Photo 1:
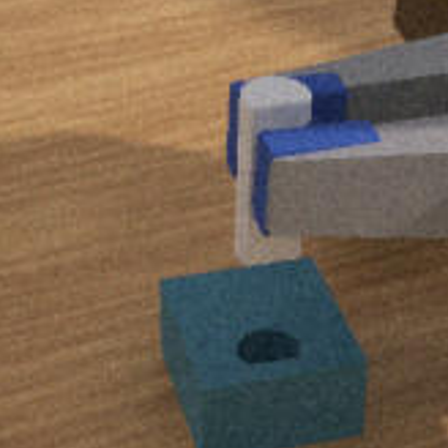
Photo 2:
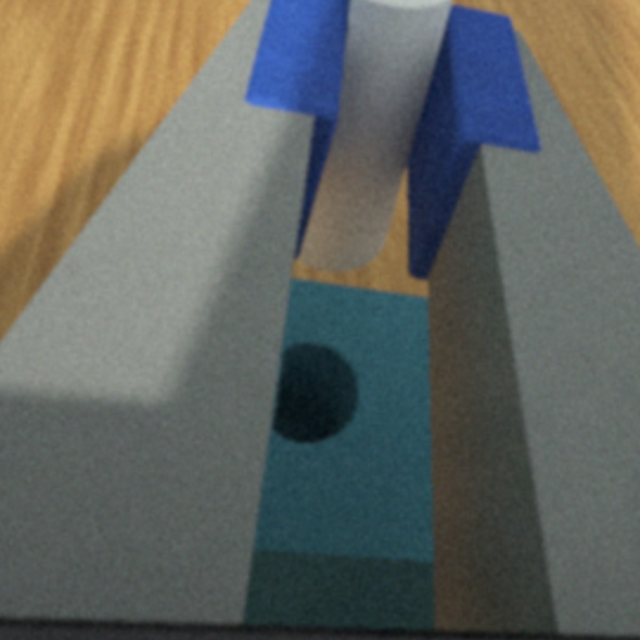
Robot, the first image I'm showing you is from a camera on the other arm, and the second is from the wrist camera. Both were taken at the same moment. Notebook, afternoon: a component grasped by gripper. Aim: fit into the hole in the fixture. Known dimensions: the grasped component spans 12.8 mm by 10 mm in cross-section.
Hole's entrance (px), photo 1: (269, 348)
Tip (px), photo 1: (267, 252)
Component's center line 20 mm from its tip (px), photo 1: (271, 167)
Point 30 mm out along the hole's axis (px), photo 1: (272, 226)
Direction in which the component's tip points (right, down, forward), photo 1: [-0.06, 0.80, 0.60]
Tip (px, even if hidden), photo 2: (333, 229)
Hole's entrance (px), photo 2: (308, 389)
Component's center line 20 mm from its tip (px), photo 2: (364, 96)
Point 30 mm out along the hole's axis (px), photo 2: (364, 223)
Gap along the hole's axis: 26.3 mm
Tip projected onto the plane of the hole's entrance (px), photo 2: (288, 372)
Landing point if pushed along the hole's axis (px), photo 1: (264, 358)
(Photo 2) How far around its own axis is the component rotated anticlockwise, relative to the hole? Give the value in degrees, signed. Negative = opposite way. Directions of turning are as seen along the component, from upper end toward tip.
1
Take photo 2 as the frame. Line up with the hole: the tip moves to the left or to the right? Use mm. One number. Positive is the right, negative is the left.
3.3
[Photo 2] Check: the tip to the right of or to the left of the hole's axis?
Left
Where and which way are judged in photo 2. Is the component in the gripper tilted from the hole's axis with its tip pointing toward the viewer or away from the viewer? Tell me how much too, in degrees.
1 deg away
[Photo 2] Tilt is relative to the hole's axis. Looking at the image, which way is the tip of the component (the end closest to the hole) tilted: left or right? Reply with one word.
right
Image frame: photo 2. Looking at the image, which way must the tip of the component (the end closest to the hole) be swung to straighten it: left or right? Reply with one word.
left
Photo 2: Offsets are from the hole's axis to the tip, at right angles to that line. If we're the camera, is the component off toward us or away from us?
away from us
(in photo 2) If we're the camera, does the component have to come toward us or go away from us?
toward us
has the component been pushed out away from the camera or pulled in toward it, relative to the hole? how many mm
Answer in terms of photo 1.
pulled in toward the camera, 3.4 mm
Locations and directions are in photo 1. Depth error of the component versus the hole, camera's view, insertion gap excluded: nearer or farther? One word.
nearer
